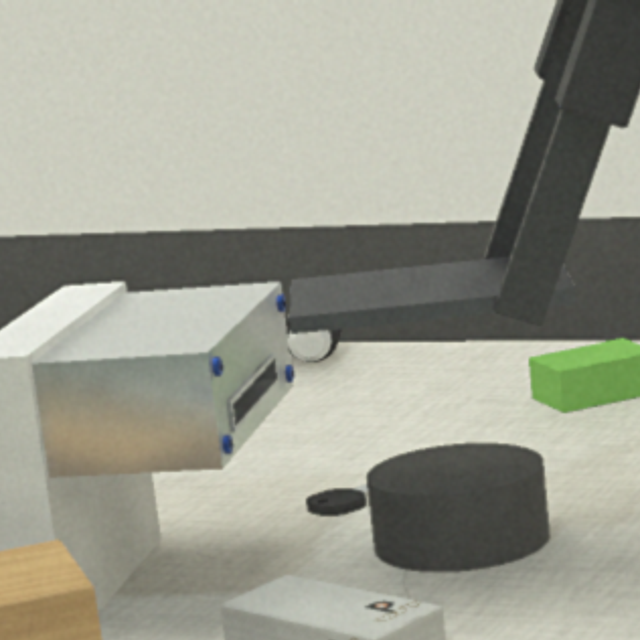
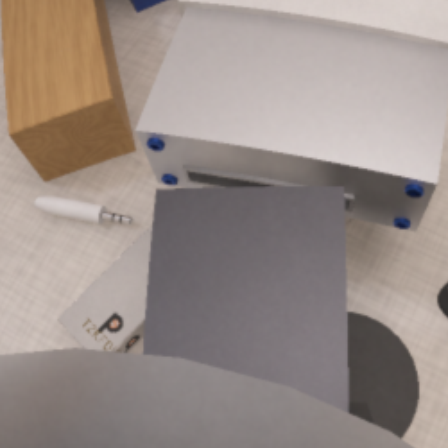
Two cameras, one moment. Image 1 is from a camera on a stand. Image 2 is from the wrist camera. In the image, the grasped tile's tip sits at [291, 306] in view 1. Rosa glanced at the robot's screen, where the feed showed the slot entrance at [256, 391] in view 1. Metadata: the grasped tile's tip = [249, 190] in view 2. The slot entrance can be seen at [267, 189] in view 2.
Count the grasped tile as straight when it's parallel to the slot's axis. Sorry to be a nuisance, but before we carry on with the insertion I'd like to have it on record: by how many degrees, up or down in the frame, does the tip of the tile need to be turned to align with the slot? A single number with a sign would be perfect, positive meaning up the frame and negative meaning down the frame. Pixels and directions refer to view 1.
+2°
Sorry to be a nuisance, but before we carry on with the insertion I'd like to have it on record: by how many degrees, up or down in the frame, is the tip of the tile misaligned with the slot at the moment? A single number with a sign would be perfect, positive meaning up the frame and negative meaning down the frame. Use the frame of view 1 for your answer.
-2°
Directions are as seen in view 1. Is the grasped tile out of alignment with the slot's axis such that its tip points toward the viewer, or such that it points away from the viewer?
toward
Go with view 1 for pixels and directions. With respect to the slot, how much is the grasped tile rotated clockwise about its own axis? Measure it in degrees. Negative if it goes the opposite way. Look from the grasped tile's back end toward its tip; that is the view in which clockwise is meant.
-1
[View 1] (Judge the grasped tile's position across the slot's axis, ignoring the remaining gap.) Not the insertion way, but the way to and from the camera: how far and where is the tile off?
6.2 mm too close to the camera
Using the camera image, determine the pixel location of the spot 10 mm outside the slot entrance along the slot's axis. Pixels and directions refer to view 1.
[289, 389]
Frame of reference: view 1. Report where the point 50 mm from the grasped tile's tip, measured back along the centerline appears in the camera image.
[466, 287]
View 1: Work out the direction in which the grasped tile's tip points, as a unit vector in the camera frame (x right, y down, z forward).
[-0.99, 0.10, 0.07]
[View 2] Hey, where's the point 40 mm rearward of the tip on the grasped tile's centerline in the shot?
[245, 337]
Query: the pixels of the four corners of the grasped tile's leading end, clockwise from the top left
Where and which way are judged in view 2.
[156, 188], [344, 186], [343, 194], [159, 196]
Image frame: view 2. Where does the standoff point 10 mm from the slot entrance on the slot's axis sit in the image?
[259, 218]
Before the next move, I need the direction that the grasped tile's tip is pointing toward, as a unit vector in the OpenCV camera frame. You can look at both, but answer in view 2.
[0.00, -0.97, 0.23]
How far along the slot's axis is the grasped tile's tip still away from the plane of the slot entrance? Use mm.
13.5 mm
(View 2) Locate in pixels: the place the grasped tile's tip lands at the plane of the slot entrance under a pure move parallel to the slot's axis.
[261, 148]
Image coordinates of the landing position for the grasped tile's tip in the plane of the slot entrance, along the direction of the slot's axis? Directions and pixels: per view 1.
[245, 309]
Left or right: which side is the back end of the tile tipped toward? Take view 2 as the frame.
Right
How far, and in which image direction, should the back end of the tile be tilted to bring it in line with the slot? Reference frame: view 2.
12° to the left
